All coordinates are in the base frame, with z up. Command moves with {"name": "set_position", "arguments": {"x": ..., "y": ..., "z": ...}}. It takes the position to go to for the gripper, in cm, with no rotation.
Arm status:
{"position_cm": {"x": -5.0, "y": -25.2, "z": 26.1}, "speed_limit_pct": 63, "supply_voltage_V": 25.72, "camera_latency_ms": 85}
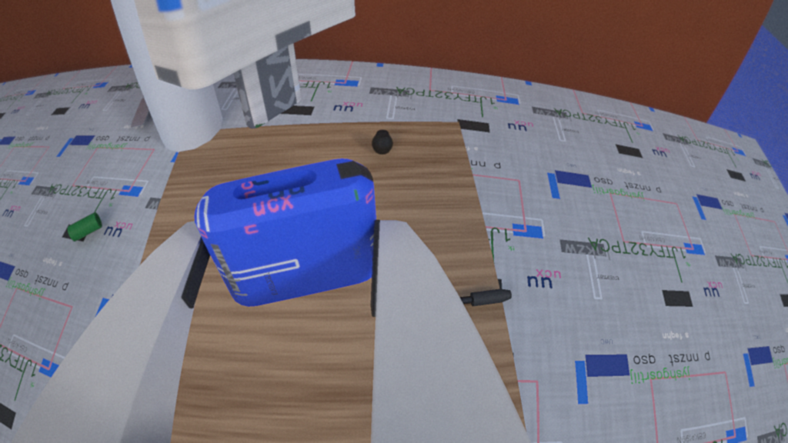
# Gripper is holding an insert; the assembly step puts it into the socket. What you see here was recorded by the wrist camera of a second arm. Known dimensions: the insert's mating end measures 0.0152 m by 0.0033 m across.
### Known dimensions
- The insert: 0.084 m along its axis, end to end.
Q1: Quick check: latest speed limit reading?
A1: 63%

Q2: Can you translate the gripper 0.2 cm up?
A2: {"name": "set_position", "arguments": {"x": -5.0, "y": -25.2, "z": 26.3}}
